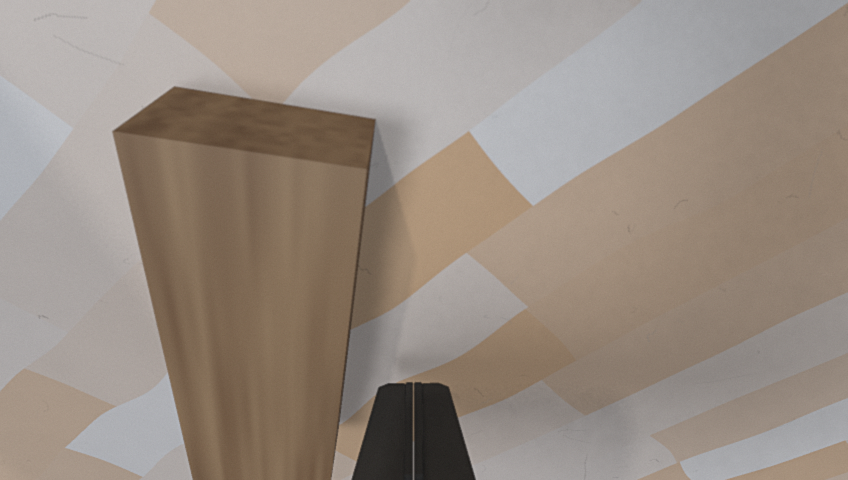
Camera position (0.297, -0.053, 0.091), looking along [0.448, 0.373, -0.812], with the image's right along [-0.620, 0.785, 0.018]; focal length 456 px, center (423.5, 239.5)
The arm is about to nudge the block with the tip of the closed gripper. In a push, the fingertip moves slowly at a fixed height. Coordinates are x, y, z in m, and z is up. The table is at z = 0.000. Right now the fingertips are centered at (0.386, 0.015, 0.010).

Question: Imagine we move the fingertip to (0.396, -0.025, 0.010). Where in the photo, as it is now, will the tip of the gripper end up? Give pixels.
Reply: (269, 352)

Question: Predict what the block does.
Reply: It slides, and turns clockwise by about 25° (seen from above).
